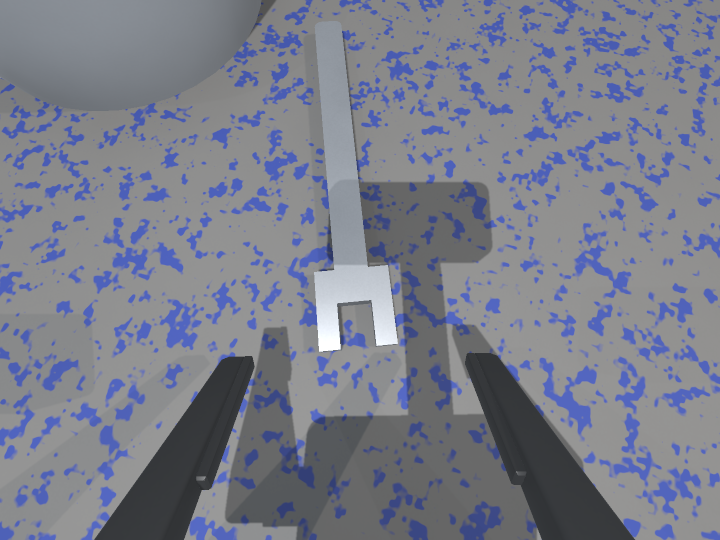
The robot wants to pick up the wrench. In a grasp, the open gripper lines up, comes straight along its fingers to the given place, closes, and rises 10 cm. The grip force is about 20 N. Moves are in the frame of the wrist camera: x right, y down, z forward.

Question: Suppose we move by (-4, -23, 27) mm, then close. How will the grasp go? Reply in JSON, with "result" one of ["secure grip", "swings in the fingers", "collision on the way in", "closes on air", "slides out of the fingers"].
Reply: {"result": "slides out of the fingers"}

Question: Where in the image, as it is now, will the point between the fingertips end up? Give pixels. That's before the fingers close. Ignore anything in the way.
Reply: (349, 279)

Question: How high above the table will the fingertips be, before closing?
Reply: 9 mm

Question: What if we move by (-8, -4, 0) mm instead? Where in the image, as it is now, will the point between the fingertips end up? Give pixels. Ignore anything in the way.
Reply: (333, 344)

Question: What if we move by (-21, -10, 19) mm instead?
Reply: (301, 315)
